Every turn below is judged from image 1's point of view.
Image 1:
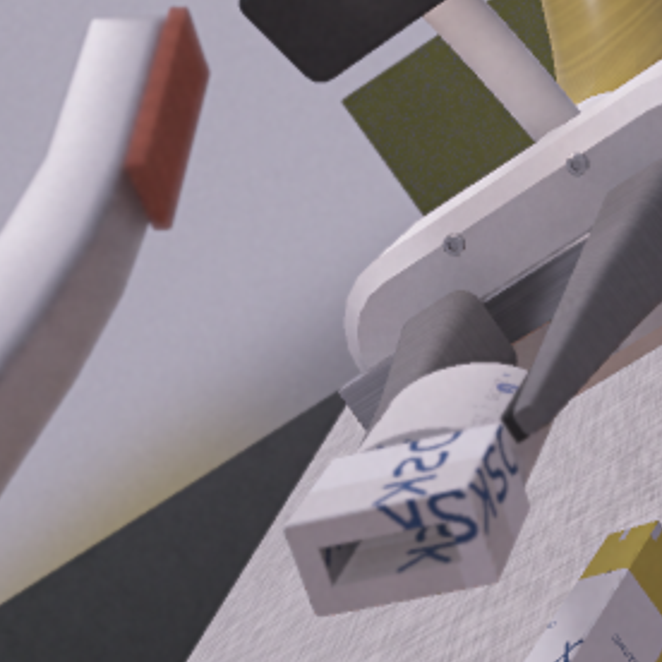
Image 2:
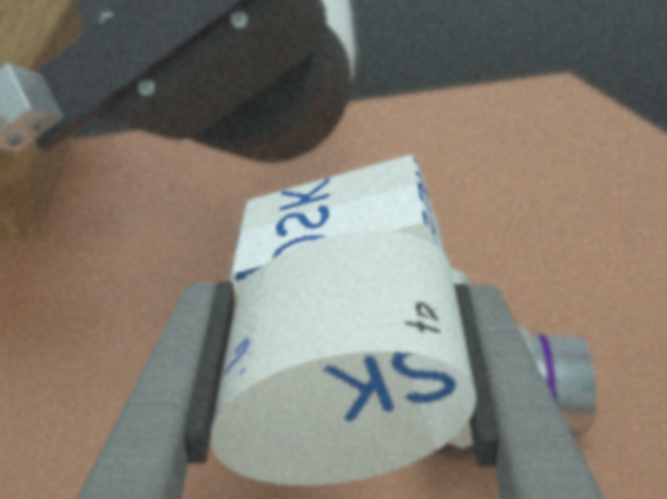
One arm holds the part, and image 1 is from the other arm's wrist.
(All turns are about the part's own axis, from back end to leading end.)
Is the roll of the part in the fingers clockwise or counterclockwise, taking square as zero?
Clockwise
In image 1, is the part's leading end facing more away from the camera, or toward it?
Toward
